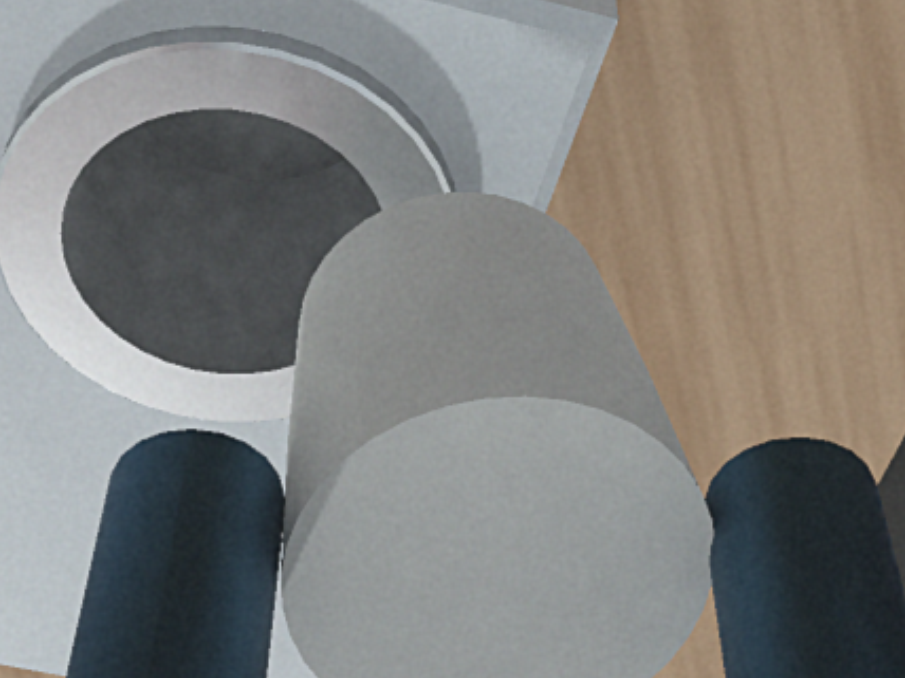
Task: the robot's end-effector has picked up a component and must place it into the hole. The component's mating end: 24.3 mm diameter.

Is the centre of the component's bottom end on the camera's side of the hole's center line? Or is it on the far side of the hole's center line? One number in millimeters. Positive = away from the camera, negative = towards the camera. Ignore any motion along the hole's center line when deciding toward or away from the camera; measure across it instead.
-2.2

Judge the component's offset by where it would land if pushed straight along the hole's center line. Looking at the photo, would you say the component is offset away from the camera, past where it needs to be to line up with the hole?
No

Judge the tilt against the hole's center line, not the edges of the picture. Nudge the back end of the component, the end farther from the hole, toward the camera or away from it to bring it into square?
Away from it

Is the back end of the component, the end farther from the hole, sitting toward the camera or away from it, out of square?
Toward the camera

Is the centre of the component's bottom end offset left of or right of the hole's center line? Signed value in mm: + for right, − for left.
17.1

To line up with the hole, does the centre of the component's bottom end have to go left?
Yes

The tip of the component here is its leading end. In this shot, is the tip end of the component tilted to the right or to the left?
It's tilted to the left.
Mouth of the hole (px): (226, 247)
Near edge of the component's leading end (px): (469, 192)
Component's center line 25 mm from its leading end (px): (495, 549)
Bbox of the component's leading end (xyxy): [300, 192, 606, 453]
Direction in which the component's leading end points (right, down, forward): [-0.12, -0.47, 0.87]
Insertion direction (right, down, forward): [-0.02, -0.56, 0.83]
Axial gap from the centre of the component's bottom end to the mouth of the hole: 10.2 mm
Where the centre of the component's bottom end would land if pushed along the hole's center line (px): (454, 244)
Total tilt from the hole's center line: 8°
